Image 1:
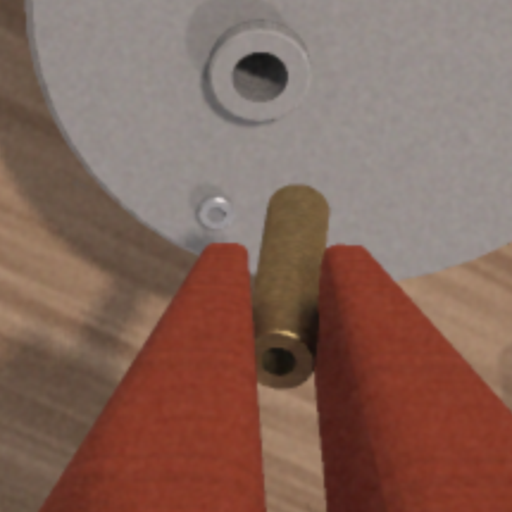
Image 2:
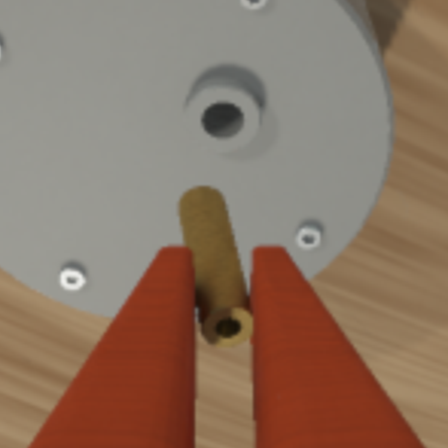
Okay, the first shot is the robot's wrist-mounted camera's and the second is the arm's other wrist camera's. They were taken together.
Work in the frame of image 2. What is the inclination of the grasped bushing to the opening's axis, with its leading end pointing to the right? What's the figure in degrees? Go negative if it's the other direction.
-8
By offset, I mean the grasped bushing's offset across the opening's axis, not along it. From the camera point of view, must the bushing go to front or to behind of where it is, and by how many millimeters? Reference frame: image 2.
To behind, 2 mm
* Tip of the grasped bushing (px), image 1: (298, 210)
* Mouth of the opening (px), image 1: (260, 77)
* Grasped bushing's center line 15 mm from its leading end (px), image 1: (286, 298)
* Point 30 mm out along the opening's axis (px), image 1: (271, 215)
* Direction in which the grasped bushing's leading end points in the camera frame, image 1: [0.13, -0.46, 0.88]
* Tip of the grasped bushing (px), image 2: (201, 205)
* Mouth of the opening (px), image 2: (223, 120)
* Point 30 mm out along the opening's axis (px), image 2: (224, 239)
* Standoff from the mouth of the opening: 26 mm
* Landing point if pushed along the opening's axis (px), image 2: (203, 108)
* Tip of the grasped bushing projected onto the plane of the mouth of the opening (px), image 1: (284, 94)
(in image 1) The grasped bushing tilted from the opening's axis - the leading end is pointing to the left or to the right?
Right
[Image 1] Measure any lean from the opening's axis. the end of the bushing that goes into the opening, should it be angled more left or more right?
left
